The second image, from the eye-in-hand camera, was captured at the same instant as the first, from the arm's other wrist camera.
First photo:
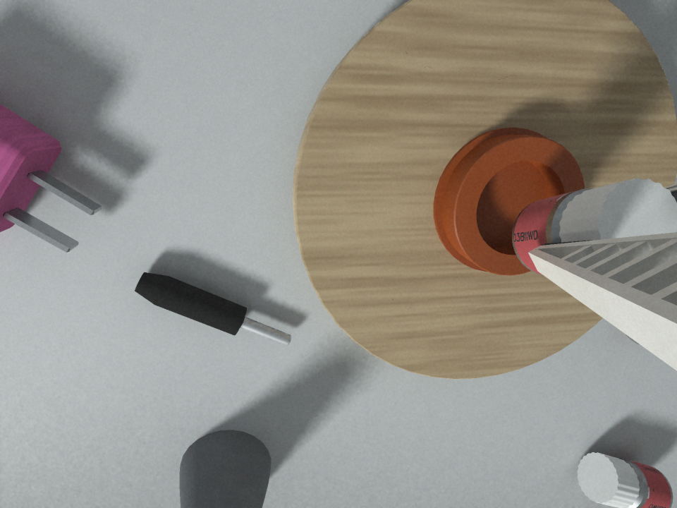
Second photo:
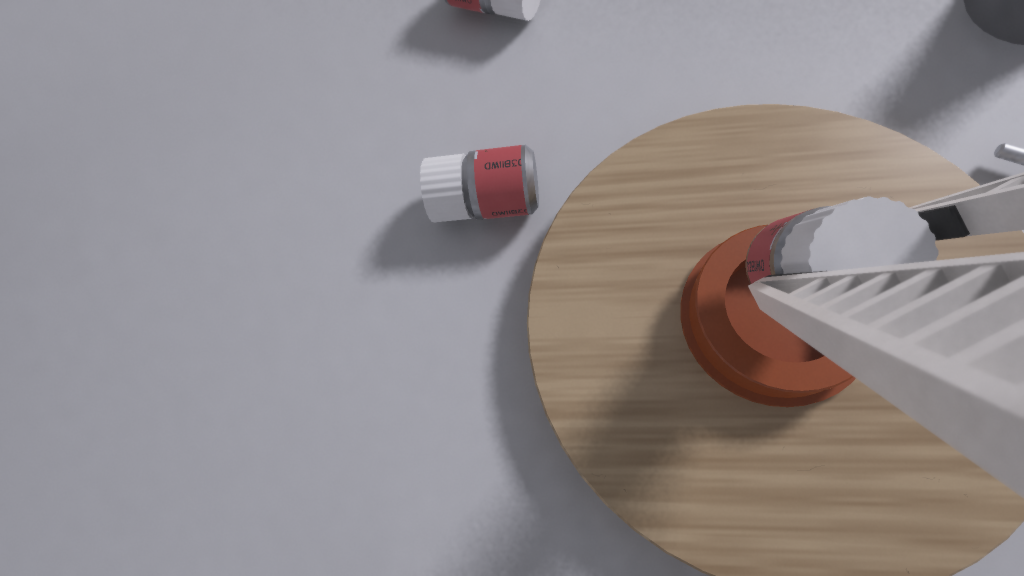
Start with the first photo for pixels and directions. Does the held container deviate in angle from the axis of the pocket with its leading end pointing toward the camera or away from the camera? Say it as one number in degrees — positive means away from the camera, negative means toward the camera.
8
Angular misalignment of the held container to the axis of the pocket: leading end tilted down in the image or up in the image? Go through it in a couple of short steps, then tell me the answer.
Leading end at x=542, y=238
30 mm back along its center line: x=630, y=227
If it were straight, that would be at x=629, y=274
The difference has a component of 44.8 px up in the image
At about 4.95 px/mm, that's 44.8 / 4.95 = 9.1 mm
Its rear end leans asin(9.1 / 30) = 18° that way, so its leading end points down in the image
Answer: down
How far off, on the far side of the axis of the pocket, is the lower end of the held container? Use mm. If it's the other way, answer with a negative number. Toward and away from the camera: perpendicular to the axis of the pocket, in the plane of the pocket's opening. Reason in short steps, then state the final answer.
The first photo: leading end at x=542, y=238, pocket at x=521, y=209
The second photo: leading end at x=791, y=264, pocket at x=787, y=303
Let g be the gap along the axis, d the offset away from the first photo's camera, and s the offset downward in the first photo
s ≈ 5.3 mm
In the first photo it looks 8.2 mm out along the axis: 0.56 g + 0.82 d - 0.03 s = 8.2
In the second photo it looks 6.6 mm out along the axis: 0.42 g - 0.46 d + 0.78 s = 6.6
Solving: g = 9.7 mm, d = 3.5 mm
Answer: 3.5
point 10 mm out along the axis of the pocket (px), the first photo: x=542, y=216
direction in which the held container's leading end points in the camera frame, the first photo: [-0.14, 0.03, 0.99]
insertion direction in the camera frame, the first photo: [-0.16, -0.30, 0.94]
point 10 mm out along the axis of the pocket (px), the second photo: x=803, y=289
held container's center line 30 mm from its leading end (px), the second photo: x=862, y=257
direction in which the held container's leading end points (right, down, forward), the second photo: [0.12, -0.01, 0.99]
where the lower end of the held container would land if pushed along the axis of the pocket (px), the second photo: x=777, y=278
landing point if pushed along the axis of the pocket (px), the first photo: x=522, y=229
